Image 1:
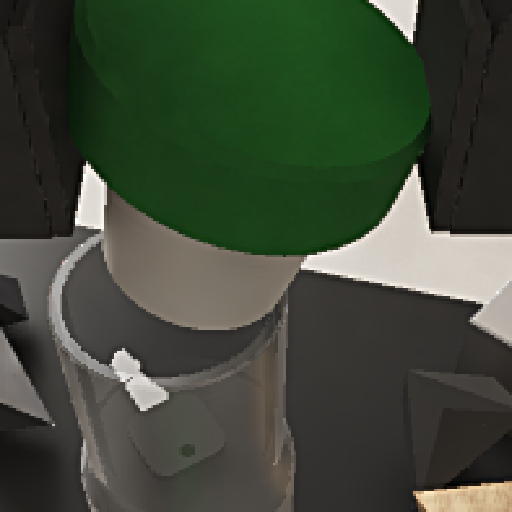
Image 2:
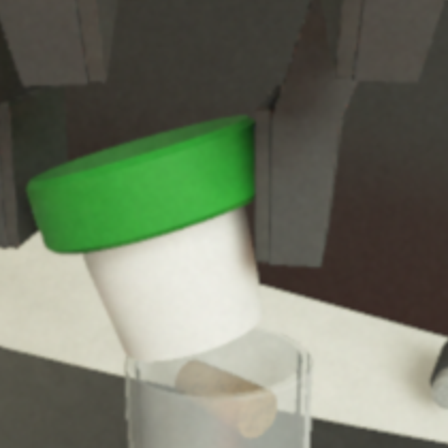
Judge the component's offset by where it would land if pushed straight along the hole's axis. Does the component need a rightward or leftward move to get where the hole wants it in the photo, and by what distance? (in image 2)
Rightward, 4.1 mm
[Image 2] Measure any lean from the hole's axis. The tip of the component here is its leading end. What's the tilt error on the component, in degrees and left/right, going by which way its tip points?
16° right
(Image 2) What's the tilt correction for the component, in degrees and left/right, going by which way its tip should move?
16° left
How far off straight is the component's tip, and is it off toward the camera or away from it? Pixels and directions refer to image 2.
4°, toward the camera
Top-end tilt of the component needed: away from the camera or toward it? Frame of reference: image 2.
The top end needs tilting 4° toward the camera.
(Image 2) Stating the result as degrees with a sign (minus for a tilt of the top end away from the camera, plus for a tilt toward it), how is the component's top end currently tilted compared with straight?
-4°
